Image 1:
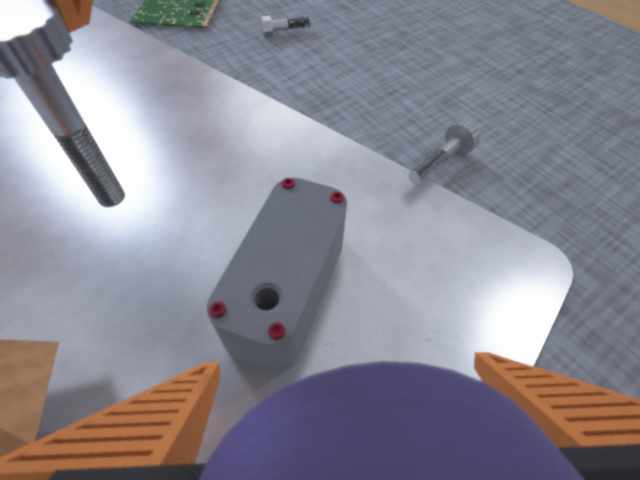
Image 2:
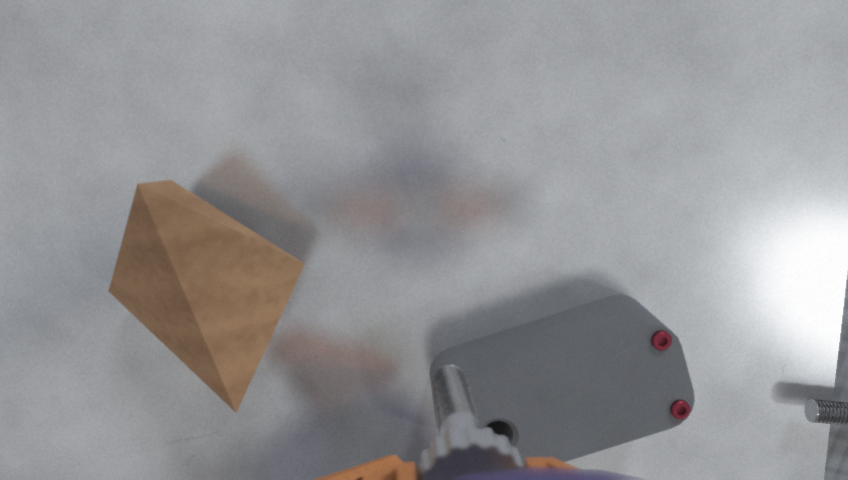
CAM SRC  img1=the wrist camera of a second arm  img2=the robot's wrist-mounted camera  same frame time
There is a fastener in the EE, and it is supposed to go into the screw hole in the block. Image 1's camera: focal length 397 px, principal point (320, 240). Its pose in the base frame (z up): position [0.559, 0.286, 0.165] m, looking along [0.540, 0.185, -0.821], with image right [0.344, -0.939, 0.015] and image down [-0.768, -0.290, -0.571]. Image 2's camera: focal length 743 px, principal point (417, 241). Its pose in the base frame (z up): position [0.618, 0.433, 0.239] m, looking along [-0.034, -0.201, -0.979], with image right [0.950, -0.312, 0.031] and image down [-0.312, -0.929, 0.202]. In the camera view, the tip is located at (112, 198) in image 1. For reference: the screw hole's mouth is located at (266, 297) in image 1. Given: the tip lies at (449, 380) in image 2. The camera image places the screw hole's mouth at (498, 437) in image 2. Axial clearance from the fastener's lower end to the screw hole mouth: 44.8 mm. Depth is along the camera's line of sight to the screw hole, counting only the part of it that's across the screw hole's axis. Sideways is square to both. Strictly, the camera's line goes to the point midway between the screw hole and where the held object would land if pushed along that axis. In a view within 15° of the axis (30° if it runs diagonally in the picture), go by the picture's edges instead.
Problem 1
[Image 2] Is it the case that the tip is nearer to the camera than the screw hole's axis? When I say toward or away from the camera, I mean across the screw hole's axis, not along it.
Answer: Yes
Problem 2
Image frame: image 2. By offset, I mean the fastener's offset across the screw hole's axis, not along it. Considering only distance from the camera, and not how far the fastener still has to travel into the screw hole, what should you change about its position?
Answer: Move it farther from the camera
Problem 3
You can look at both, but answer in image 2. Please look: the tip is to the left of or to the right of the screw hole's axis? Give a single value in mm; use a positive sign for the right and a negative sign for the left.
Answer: -9
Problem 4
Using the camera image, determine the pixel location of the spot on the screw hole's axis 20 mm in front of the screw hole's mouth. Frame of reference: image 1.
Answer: (260, 269)
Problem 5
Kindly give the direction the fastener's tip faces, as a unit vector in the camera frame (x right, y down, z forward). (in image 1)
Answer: [-0.02, 0.57, 0.82]
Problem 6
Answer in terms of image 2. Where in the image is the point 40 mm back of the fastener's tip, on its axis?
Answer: (467, 467)
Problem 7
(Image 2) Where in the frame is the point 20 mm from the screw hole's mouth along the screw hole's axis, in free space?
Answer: (508, 470)
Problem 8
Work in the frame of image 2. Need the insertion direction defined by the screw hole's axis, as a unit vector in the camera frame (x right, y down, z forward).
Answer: [-0.03, -0.20, 0.98]
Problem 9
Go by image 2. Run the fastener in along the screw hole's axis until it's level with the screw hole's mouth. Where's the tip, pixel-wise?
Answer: (438, 320)
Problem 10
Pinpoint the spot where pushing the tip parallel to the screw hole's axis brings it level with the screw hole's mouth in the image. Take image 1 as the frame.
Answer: (161, 276)
